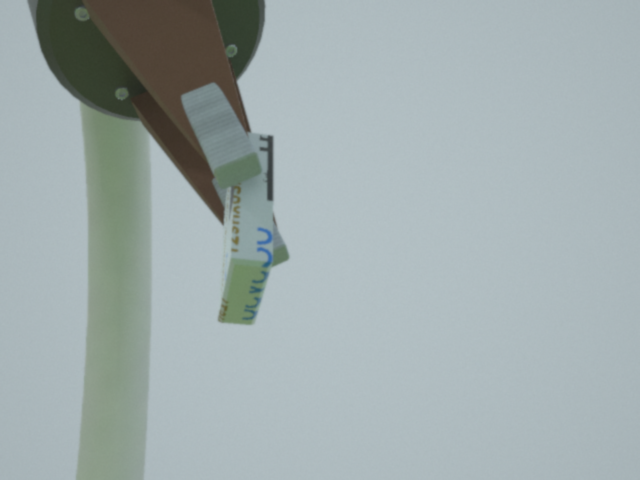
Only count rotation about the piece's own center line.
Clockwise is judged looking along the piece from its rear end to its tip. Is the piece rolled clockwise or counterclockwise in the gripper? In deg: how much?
Counterclockwise, 21°

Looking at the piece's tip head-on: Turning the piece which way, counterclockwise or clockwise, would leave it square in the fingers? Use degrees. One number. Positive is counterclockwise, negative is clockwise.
21

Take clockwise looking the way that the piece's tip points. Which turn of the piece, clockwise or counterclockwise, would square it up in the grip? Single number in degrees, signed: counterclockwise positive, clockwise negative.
-21
